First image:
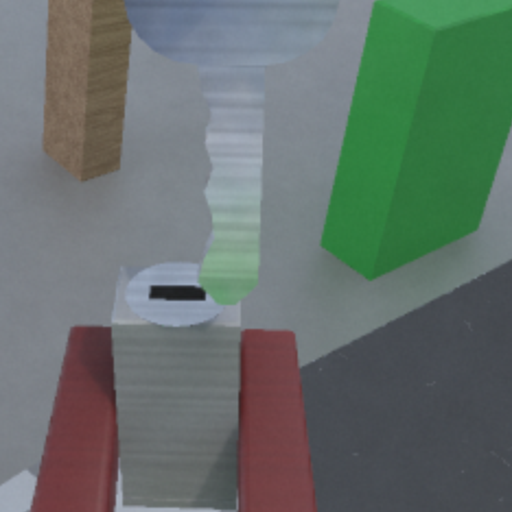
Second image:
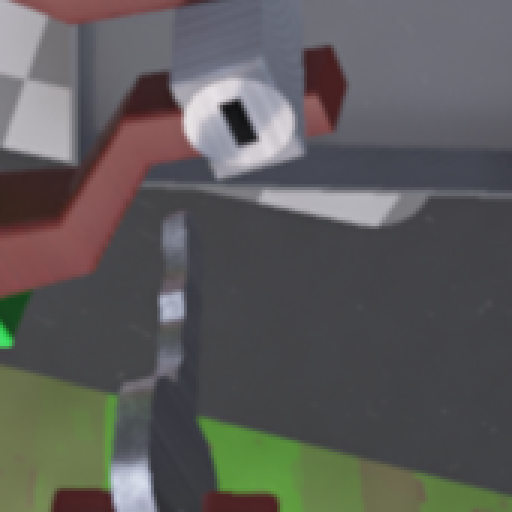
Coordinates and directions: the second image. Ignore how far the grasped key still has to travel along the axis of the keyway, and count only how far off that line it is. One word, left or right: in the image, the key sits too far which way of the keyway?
left
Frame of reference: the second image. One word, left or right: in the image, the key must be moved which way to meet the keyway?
right
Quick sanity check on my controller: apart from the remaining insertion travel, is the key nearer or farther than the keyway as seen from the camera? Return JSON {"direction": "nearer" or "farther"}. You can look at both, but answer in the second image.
{"direction": "farther"}
